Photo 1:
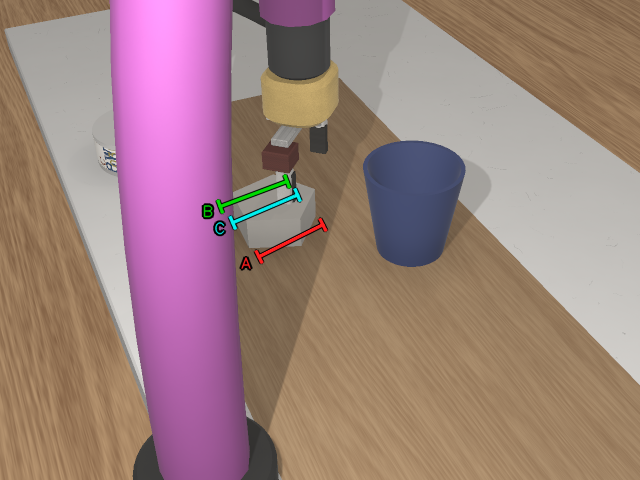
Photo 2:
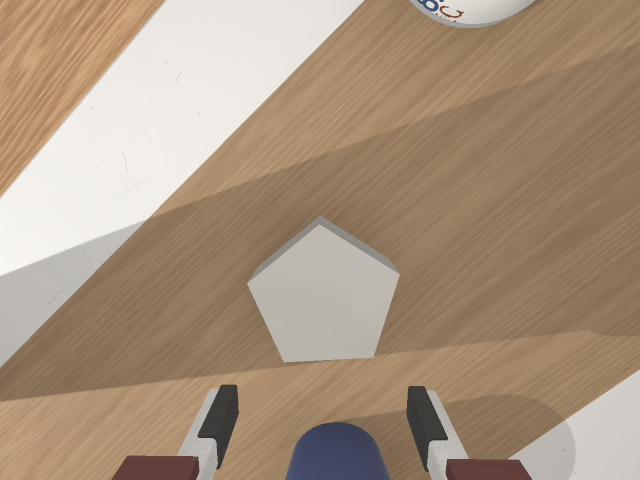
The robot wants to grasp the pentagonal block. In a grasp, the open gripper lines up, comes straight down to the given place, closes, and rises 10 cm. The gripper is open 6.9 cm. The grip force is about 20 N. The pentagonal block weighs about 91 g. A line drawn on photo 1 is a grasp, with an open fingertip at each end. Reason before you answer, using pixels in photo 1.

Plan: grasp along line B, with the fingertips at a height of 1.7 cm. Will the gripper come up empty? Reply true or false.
Open fingertips: (220, 206) and (287, 181)
Way in: clear.
The fingers overlap it by 1.2 cm from their tips.
Width at the pads: 4.8 cm
Once gripped, the pads press on it about 20° from head-on.
Weight: about 91 g
Center of mass: (274, 212), 3.0 cm horizontally from the middle of where it's gripped
The pads can hold that.
Answer: false
